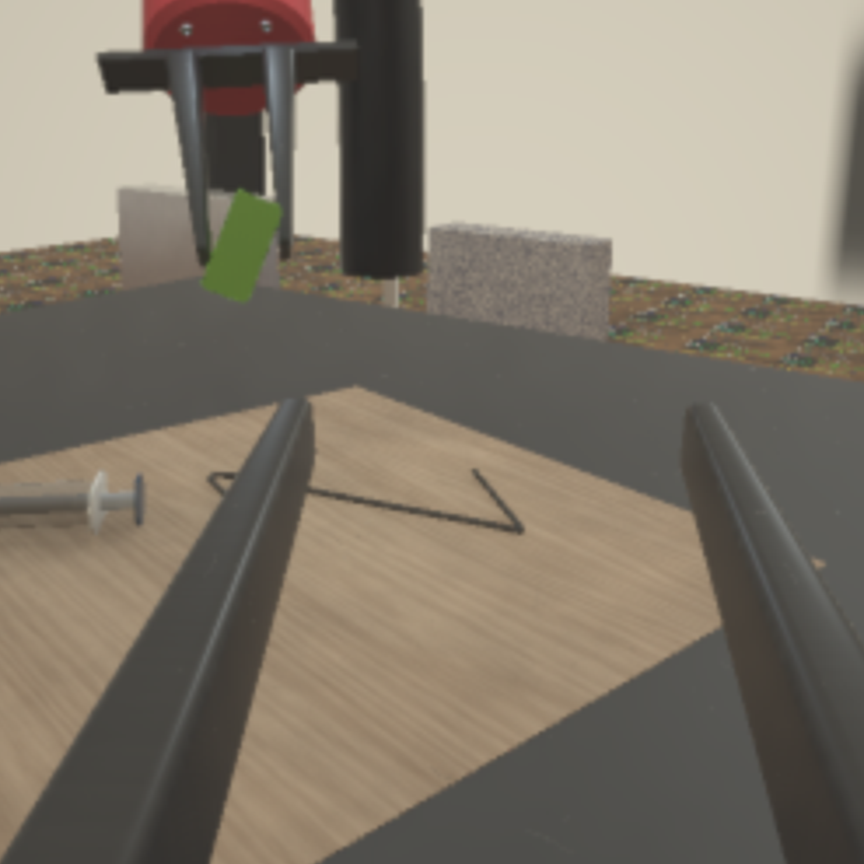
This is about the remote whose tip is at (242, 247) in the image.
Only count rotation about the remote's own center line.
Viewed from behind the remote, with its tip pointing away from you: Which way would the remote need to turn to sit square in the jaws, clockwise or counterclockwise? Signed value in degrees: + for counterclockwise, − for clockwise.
-25.8

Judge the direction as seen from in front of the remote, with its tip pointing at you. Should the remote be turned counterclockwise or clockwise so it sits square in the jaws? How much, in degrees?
25.8° counterclockwise

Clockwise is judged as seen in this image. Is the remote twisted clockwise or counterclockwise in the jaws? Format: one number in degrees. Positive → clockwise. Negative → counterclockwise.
+25.8

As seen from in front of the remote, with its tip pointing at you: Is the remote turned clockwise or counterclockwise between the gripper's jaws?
Clockwise
